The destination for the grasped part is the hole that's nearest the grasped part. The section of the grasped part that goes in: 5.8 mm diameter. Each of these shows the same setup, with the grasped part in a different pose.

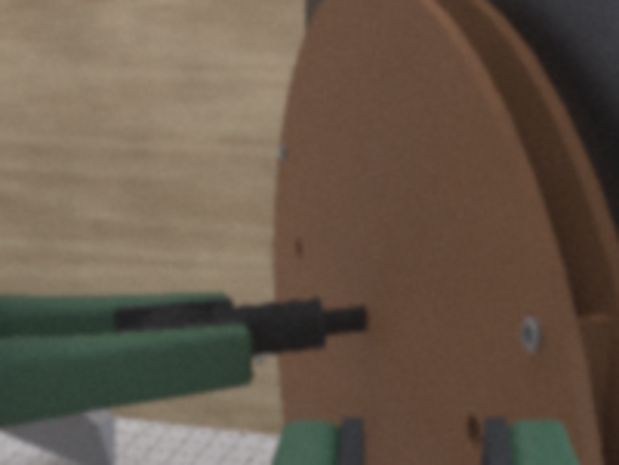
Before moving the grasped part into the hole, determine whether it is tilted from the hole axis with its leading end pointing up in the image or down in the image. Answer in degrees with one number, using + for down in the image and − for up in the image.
0
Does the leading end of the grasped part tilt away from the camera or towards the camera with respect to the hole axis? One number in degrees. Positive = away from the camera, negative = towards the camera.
-1
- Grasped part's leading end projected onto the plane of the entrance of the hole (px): [363, 318]

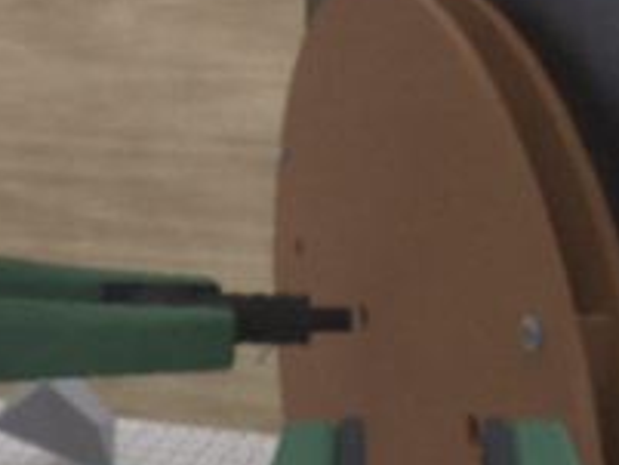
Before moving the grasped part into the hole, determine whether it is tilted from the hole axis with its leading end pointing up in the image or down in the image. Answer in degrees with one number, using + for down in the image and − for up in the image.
6
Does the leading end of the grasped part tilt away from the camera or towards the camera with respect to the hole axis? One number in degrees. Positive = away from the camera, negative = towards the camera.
-1
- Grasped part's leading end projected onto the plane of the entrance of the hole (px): [362, 318]
